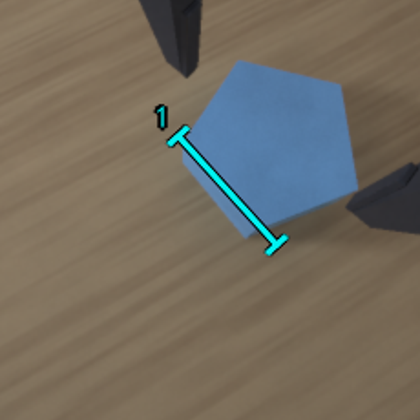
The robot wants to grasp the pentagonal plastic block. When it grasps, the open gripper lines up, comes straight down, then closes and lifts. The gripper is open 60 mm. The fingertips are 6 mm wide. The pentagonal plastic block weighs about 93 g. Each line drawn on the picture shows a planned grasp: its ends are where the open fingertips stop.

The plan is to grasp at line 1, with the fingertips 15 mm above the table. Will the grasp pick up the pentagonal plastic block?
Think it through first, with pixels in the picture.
Open fingertips: (178, 136) and (276, 244)
Way in: clear.
The fingers overlap it by 18 mm from their tips.
Width at the pads: 46 mm
Once gripped, the pads press on it about 20° from head-on.
Weight: about 93 g
Center of mass: (268, 149), 25 mm horizontally from the middle of where it's gripped
The pads can hold that.
Answer: Yes.
